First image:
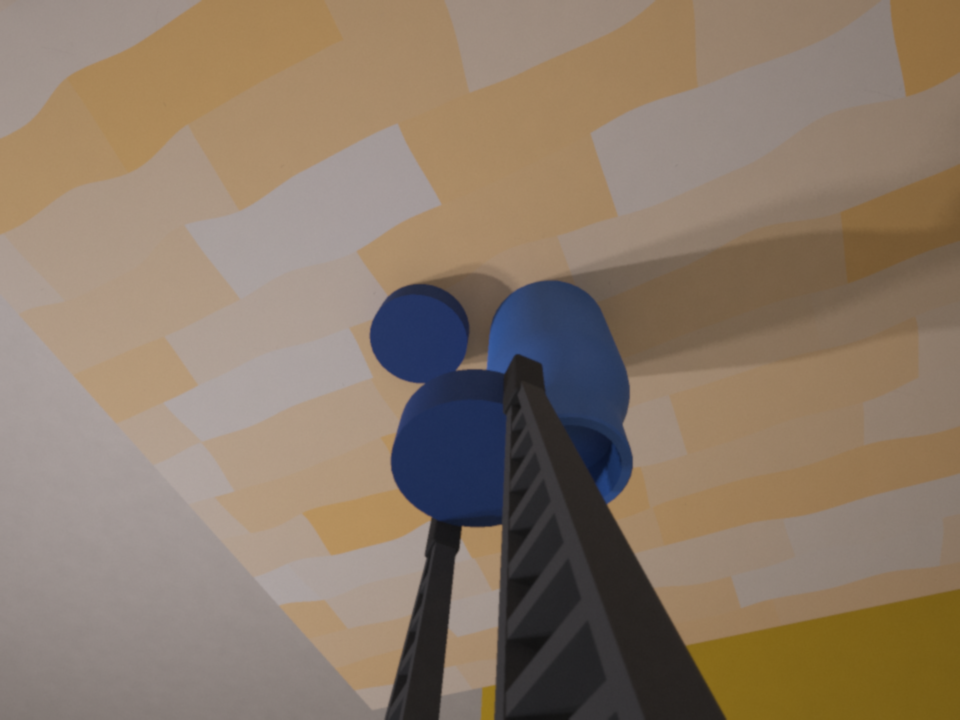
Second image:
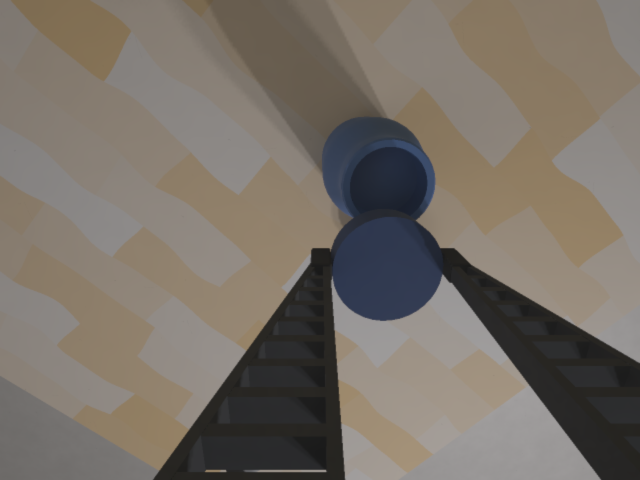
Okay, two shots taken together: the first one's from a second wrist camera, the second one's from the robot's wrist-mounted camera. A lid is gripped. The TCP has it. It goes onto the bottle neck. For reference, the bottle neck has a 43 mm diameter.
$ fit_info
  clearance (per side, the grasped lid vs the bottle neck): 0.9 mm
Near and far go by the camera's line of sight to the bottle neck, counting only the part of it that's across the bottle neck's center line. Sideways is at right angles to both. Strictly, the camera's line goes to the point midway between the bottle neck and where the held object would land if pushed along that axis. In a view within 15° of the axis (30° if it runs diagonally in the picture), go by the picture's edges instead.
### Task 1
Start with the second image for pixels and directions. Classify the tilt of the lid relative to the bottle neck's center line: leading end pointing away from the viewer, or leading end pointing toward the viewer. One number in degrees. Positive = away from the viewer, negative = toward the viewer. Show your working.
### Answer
If it were straight, the lid would be seen about 24° from end-on
It's seen about 23° from end-on
Its tail end leans 24 - 23 = 1° toward the viewer, so its leading end points away from the viewer
Answer: 1
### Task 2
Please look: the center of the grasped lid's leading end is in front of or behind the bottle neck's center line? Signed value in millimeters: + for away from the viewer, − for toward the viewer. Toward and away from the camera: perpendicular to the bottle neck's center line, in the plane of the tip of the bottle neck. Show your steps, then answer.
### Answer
The second image: leading end at (380, 258), bottle neck at (388, 186)
The first image: leading end at (476, 433), bottle neck at (567, 469)
Let g be the gap along the axis, d the offset away from the second image's camera, and s the offset to the right in the second image
s ≈ -20.0 mm
In the second image it looks 22.2 mm out along the axis: 0.26 g + 0.94 d + 0.22 s = 22.2
In the first image it looks -14.0 mm out along the axis: 0.64 g - 0.03 d + 0.77 s = -14.0
Solving: g = 3.5 mm, d = 27.3 mm
Answer: 27.3
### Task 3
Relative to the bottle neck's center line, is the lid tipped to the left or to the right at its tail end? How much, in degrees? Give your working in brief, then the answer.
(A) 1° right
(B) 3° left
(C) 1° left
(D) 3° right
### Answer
Leading end at (380, 258)
10 mm back along its center line: (385, 266)
If it were straight, that would be at (384, 266)
The difference has a component of 1.2 px to the right
At about 2.24 px/mm, that's 1.2 / 2.24 = 0.5 mm
Its tail end leans asin(0.5 / 10) = 3° that way, so its leading end points to the left
Answer: D
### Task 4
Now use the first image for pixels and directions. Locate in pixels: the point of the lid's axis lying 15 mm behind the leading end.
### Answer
(474, 466)
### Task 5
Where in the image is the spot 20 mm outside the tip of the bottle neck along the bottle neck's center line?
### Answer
(574, 512)
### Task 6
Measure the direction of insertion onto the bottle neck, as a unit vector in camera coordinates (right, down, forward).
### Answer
[0.05, -0.46, 0.89]
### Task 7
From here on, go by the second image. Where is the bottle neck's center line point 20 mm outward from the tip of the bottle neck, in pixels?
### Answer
(397, 196)
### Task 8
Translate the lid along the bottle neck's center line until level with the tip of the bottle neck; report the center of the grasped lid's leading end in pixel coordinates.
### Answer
(379, 255)
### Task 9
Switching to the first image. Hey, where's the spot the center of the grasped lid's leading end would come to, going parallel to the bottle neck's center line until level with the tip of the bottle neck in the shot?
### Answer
(477, 427)
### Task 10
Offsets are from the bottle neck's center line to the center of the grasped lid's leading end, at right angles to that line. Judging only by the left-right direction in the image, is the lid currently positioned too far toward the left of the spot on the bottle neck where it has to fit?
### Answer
Yes
